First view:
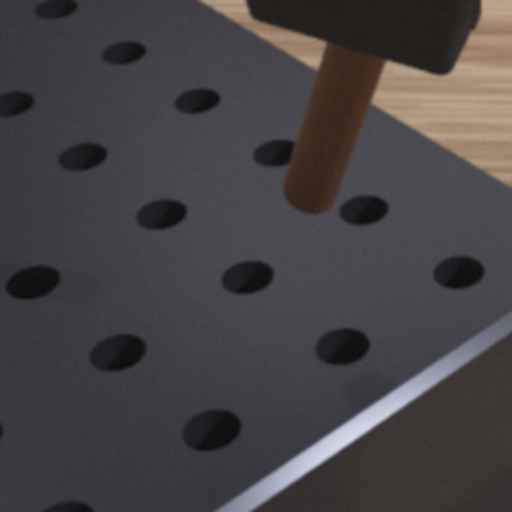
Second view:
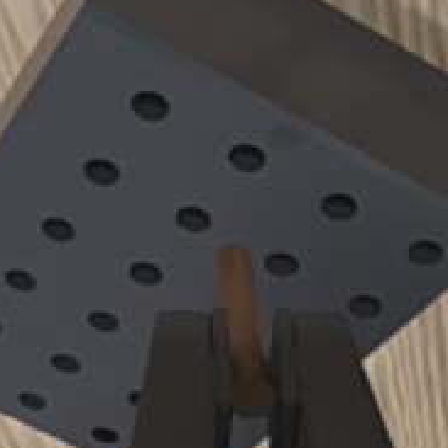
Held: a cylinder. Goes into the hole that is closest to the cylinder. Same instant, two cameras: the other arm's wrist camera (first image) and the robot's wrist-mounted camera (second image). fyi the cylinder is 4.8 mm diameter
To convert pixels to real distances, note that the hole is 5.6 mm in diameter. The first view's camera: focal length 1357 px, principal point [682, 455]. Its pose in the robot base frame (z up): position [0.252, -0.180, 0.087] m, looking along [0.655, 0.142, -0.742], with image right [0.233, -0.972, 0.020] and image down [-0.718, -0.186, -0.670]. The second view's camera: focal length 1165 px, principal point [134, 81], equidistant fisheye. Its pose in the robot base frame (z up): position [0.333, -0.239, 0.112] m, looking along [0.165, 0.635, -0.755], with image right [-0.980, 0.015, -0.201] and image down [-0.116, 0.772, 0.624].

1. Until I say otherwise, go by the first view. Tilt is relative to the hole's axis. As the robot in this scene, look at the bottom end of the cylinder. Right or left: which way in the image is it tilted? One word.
left

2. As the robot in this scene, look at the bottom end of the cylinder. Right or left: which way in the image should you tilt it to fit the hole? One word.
right

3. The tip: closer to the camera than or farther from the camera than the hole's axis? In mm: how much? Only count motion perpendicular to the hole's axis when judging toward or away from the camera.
closer, 1.1 mm

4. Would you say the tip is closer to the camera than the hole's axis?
yes

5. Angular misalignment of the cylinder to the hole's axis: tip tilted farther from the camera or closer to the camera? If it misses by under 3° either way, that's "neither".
farther

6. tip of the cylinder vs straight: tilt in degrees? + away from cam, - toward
+23°
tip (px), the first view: [309, 192]
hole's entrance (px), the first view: [342, 346]
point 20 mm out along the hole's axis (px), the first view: [306, 188]
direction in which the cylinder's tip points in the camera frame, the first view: [-0.41, 0.40, 0.82]
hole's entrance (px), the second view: [246, 158]
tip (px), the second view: [233, 259]
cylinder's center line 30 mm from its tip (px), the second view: [247, 363]
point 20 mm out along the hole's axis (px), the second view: [226, 260]
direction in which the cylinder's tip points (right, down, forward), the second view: [0.03, -0.23, 0.97]
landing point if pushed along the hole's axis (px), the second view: [253, 155]
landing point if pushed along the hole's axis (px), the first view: [345, 353]
